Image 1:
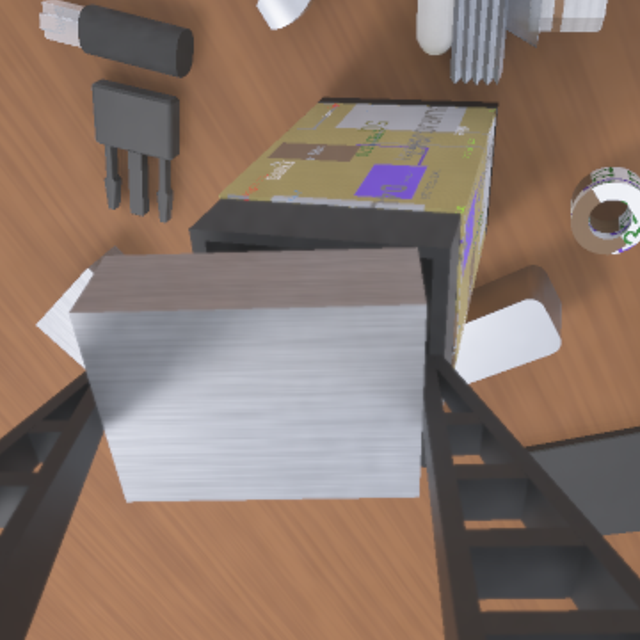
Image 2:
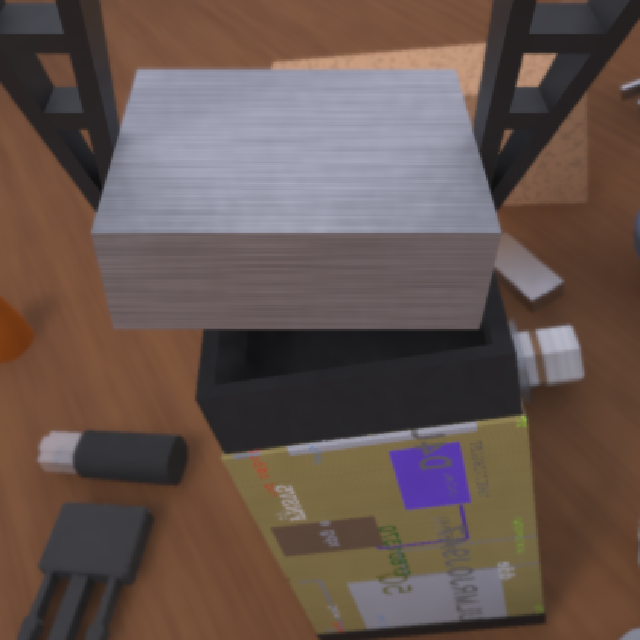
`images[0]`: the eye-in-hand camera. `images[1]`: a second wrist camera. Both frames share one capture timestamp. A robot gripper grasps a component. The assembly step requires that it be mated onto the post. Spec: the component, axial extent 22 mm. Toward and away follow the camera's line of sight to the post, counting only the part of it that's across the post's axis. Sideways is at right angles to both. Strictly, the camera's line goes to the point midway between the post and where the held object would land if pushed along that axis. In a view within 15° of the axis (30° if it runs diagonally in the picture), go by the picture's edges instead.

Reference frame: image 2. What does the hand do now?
Tilt the component's rear end 13° to the left and 4° further from the camera, pivoting on its leading end. Shift the component 0.006 m to the right and 0.003 m nearer to the camera. Then slide it straight on.
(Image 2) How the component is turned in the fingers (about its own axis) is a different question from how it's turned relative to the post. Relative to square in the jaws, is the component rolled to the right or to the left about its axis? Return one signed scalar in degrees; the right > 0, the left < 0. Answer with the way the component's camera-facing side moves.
0
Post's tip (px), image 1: (319, 324)
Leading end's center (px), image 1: (271, 348)
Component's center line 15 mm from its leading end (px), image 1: (264, 390)
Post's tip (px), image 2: (345, 289)
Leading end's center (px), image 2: (296, 235)
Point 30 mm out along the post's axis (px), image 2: (311, 173)
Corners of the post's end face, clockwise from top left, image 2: (213, 240), (474, 194), (516, 352), (194, 399)
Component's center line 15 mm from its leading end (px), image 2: (296, 174)
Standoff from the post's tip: 0.015 m
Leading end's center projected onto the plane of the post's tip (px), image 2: (313, 287)
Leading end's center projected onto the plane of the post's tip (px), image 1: (292, 315)
